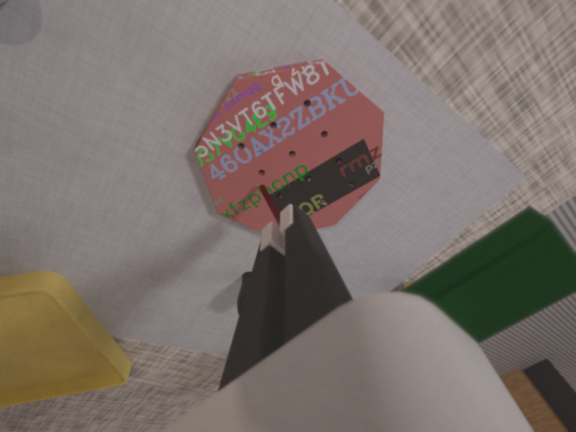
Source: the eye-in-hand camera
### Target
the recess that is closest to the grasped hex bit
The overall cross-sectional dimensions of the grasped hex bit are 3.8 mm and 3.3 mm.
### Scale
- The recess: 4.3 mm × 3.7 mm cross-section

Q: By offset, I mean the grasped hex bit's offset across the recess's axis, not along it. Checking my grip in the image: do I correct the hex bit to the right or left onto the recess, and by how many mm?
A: Right, 1 mm
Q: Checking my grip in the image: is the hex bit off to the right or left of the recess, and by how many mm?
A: Left, 1 mm
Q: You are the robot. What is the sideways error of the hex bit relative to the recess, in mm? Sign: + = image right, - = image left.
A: -1 mm
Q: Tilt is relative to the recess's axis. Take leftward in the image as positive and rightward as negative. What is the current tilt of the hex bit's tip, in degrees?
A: 10°
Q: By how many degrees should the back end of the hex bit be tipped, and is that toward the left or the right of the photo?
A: 10°, toward the left.
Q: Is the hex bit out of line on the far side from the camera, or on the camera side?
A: On the far side from the camera, 6 mm.
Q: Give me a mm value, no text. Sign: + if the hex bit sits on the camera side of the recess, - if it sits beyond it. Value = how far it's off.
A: -6
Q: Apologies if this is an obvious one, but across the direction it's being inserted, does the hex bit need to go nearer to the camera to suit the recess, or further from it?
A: nearer
